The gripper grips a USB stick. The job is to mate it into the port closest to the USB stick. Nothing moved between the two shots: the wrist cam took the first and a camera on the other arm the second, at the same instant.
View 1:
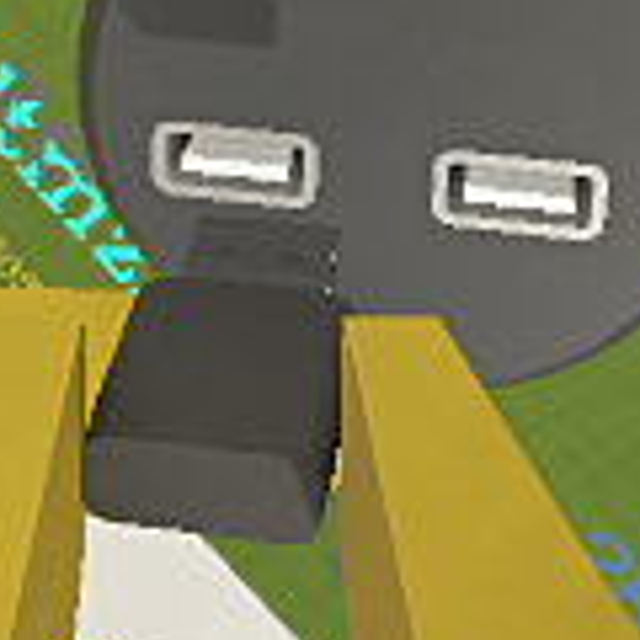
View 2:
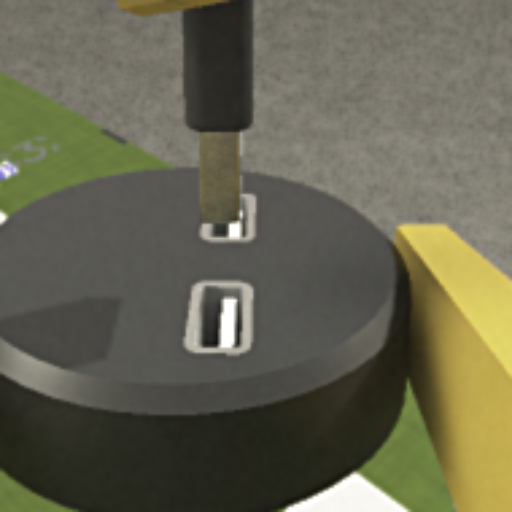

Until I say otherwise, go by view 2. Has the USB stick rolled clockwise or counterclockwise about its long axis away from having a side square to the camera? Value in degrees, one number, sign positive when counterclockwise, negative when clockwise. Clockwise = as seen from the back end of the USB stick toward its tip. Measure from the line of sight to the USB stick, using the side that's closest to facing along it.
-2
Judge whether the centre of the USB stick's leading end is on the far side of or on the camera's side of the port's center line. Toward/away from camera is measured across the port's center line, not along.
far side
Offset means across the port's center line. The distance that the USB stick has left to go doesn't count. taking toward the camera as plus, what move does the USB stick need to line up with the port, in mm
+5 mm
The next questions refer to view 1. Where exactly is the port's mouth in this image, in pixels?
(234, 164)
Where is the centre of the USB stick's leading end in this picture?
(269, 242)
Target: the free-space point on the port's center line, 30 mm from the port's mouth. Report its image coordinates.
(165, 356)
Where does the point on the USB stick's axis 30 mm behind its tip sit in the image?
(205, 469)
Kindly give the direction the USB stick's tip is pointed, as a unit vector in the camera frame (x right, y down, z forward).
[0.18, -0.38, 0.91]
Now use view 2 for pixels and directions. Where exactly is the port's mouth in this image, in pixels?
(220, 315)
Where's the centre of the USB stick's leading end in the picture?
(221, 201)
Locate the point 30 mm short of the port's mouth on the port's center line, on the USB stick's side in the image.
(216, 72)
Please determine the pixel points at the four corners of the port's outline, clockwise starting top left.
(201, 286), (244, 287), (241, 348), (193, 347)
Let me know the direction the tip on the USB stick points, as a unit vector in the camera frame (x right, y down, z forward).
[0.02, 0.97, 0.26]
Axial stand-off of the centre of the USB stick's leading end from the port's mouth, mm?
12 mm
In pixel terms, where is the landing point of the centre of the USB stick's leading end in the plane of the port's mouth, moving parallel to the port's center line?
(223, 291)
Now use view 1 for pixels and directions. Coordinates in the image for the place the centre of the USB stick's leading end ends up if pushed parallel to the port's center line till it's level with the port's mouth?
(291, 171)
